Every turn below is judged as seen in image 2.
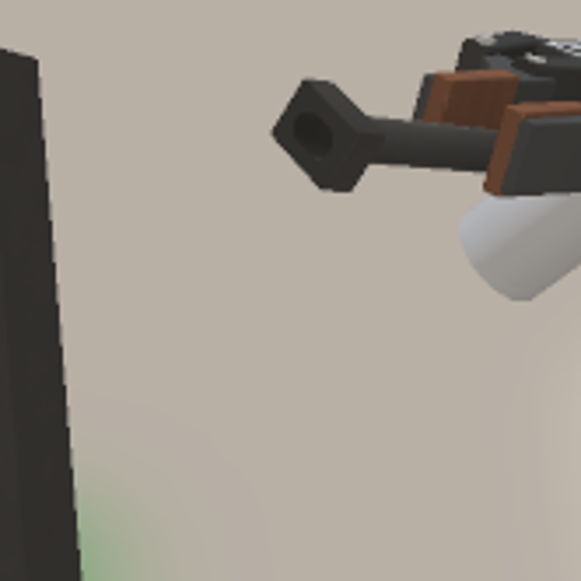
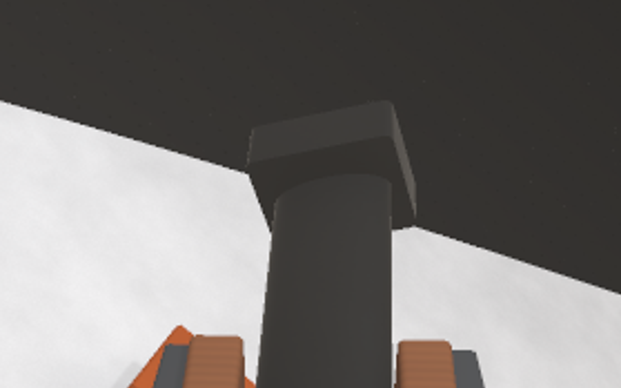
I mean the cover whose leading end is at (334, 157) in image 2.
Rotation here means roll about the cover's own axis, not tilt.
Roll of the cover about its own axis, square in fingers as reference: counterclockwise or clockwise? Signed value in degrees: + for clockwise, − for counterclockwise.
-16

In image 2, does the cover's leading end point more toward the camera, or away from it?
Away
